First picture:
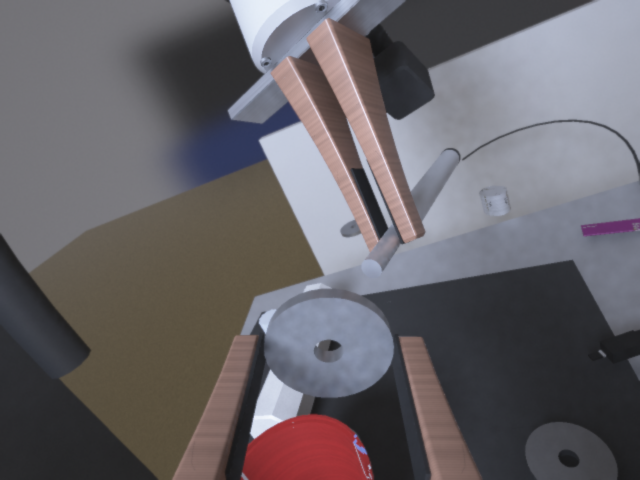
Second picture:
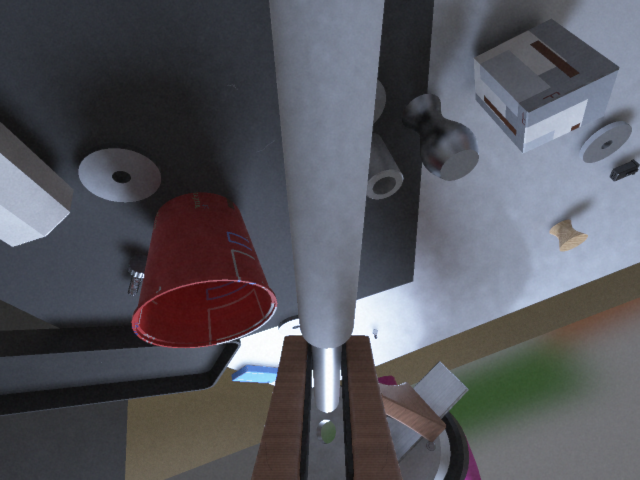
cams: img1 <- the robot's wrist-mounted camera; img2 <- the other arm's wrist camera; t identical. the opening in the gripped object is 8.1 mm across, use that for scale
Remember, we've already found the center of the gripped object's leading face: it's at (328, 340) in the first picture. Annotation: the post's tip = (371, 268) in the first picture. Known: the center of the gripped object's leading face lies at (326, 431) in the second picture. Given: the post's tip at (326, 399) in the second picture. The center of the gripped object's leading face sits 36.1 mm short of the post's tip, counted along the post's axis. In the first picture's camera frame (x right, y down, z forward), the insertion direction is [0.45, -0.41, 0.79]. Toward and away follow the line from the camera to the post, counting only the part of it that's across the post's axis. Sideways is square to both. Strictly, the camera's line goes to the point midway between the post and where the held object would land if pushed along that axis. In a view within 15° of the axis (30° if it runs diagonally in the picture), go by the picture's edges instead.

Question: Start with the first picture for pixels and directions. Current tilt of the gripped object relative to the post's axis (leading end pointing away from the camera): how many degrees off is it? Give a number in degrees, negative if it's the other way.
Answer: 14
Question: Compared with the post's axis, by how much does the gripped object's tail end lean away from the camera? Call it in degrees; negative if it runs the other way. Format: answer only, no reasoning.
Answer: -14
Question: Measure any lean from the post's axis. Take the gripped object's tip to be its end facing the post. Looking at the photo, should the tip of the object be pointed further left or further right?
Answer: It should be pointed further right.
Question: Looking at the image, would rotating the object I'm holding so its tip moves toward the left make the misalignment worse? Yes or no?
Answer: Yes
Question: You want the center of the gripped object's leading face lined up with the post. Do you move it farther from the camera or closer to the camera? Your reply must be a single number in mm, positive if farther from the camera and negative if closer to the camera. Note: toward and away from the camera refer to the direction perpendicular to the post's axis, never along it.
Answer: -1.3
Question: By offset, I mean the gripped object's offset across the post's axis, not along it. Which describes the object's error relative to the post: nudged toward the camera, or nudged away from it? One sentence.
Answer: It's nudged away from the camera.
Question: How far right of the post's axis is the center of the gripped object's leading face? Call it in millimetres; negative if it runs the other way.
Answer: 1.8
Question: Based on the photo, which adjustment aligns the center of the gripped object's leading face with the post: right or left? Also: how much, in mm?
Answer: 1.8 mm left
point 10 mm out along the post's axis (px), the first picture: (360, 283)
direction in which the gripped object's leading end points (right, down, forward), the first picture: [0.01, -0.42, 0.91]
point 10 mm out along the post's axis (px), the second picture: (326, 411)
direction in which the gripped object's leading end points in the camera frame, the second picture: [-0.38, -0.49, -0.79]
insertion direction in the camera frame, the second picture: [0.00, -0.72, -0.69]
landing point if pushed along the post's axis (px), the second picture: (325, 392)
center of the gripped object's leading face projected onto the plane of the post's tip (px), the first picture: (373, 274)
